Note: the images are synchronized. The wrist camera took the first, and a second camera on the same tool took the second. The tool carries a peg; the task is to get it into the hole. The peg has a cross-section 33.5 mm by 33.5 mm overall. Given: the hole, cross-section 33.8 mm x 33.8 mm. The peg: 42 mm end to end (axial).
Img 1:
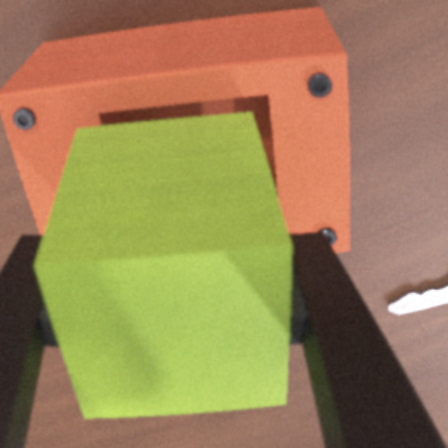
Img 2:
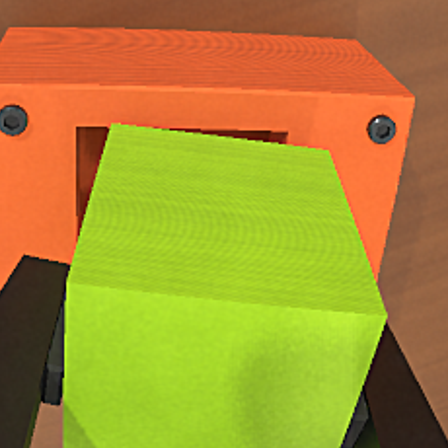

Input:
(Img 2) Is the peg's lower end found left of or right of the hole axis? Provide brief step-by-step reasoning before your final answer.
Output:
Leading end at (206, 230), hole at (177, 221)
Gap along the axis ≈ 4.4 mm
Pushed straight in, it lands at (203, 217)
Its miss has a component of 26.5 px right
Scale that way ≈ 5.96 px/mm
Offset = 26.5 / 5.96 = 4.4 mm
Answer: Right

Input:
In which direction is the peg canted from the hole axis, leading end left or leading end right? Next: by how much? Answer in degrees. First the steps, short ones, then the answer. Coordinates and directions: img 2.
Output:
Leading end at (206, 230)
30 mm back along its center line: (207, 351)
If it were straight, that would be at (231, 350)
The difference has a component of 23.8 px left
At about 7.82 px/mm, that's 23.8 / 7.82 = 3.0 mm
Its tail end leans asin(3.0 / 30) = 6° that way, so its leading end points right
Answer: Right, 6°

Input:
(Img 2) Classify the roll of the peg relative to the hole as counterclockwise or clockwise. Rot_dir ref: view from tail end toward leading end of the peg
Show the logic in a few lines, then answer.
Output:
Across its leading end, its midline runs from (103, 218) to (307, 241)
Matched to the hole, that would run from (103, 224) to (308, 236)
So it's rolled about 4° clockwise
Answer: Clockwise

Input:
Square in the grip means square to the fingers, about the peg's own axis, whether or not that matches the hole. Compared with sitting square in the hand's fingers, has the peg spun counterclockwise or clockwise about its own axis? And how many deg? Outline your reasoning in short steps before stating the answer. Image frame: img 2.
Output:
Across its leading end, its midline runs from (103, 218) to (307, 241)
Square in the fingers, that would run from (104, 209) to (304, 249)
So it's rolled about 5° counterclockwise
Answer: Counterclockwise, 5°

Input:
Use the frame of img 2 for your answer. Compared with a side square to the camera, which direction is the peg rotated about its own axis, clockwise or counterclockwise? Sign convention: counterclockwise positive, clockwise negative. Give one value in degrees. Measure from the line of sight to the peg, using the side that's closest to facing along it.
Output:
-8

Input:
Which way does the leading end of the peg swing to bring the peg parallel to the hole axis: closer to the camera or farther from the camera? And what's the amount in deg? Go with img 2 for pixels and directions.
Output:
Closer, 1°

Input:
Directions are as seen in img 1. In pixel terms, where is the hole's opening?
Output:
(194, 177)

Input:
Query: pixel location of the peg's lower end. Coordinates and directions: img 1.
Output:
(172, 194)

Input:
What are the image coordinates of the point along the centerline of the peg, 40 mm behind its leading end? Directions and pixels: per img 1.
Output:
(174, 338)

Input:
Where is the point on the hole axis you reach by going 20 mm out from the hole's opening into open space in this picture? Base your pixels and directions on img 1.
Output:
(187, 236)

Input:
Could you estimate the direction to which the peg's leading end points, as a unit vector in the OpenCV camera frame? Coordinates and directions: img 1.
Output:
[-0.01, -0.47, 0.88]

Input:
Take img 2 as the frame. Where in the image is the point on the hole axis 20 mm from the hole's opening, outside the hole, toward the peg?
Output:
(187, 291)

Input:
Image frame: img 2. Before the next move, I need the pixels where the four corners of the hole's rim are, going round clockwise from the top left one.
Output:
(75, 126), (288, 131), (265, 302), (78, 302)

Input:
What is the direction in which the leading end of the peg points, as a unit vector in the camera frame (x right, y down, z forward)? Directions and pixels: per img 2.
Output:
[-0.01, -0.47, 0.88]

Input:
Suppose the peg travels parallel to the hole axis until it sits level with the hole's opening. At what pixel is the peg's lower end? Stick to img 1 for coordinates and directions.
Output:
(174, 183)

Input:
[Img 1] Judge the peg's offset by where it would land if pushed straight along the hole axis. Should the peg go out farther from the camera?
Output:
No

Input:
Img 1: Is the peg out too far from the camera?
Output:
Yes

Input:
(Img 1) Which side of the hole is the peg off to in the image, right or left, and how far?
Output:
Left, 3.9 mm

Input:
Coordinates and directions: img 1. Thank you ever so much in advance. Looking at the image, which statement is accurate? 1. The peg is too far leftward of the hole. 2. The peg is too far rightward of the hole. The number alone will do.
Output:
1
